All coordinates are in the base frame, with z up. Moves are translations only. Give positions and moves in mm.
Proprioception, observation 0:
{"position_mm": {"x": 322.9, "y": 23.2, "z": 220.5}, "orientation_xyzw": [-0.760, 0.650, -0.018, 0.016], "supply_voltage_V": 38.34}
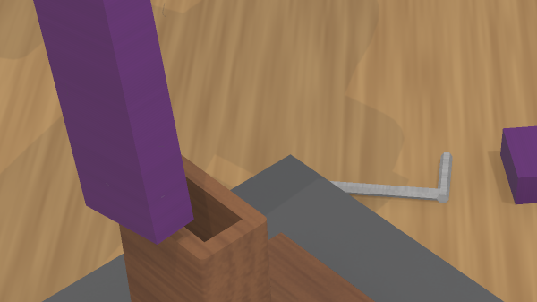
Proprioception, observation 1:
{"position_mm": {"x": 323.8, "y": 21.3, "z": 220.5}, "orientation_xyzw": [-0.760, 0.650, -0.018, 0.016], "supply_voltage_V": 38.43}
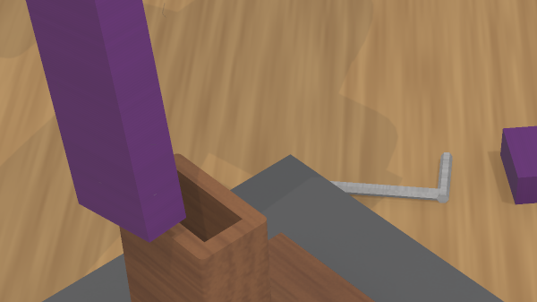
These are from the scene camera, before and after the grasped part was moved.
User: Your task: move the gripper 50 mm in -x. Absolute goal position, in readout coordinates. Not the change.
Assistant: {"x": 273.8, "y": 21.3, "z": 220.5}
